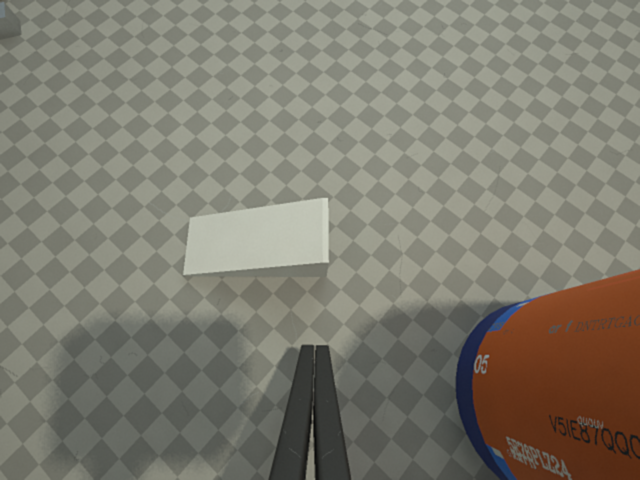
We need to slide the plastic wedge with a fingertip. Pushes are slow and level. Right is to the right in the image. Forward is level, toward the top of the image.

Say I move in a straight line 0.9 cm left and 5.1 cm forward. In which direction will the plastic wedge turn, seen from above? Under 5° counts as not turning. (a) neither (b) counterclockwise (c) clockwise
b

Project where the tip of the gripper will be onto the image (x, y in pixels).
(290, 217)
